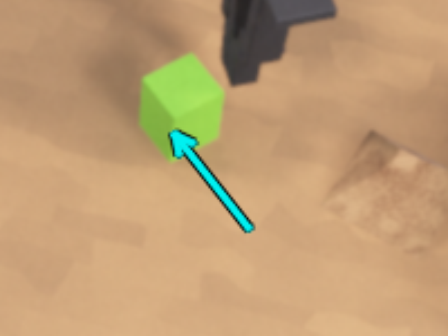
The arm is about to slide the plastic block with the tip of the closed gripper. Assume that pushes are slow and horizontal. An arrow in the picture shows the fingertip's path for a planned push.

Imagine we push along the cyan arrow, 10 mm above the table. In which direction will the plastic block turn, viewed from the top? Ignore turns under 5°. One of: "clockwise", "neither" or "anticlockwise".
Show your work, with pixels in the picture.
The push goes from (248, 228) to (175, 134).
In the picture, it goes mostly up.
The center of mass is at (180, 108). Projected to the push's height, it's at (179, 118).
The push's line passes left of the center of mass.
Pushing up, left of the center of mass, turns it clockwise.
Answer: clockwise
